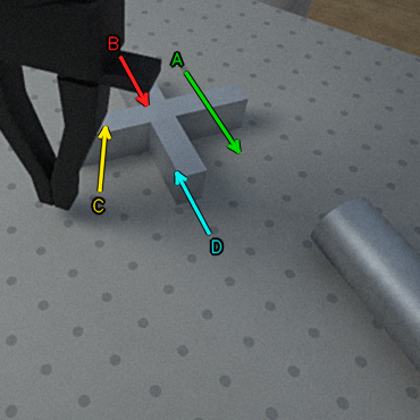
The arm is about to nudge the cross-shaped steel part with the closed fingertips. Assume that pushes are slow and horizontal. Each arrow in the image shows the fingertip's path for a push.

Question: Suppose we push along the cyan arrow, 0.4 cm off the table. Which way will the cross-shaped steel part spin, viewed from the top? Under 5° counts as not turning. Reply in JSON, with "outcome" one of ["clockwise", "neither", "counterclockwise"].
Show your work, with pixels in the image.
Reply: The push goes from (208, 233) to (177, 173).
In the image, it goes mostly up.
The center of mass is at (157, 125). Projected to the push's height, it's at (156, 134).
The push's line passes through the center of mass.
Pushing up, through the center of mass, slides it with almost no turn.
Answer: {"outcome": "neither"}
